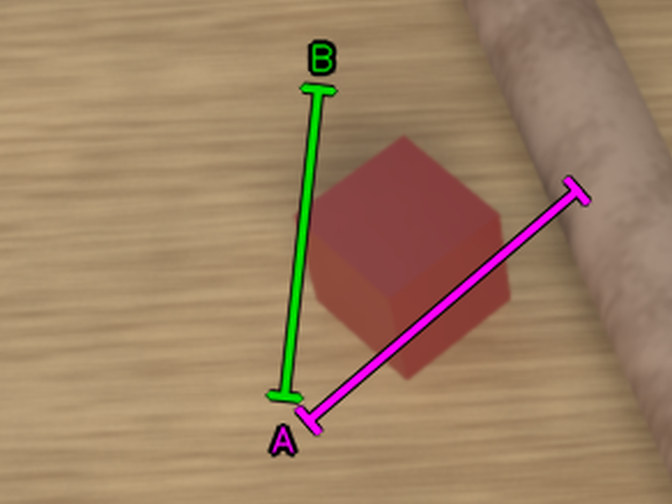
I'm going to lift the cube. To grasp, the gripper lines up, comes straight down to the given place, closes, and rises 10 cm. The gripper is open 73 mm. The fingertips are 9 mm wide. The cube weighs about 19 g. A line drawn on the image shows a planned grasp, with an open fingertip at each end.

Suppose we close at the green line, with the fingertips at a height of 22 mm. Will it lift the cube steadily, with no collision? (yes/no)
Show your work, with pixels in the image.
Open fingertips: (318, 89) and (284, 396)
Way in: clear.
The fingers overlap it by 6 mm from their tips.
They meet a corner or a slope.
That's too steep for friction to hold.
Answer: no
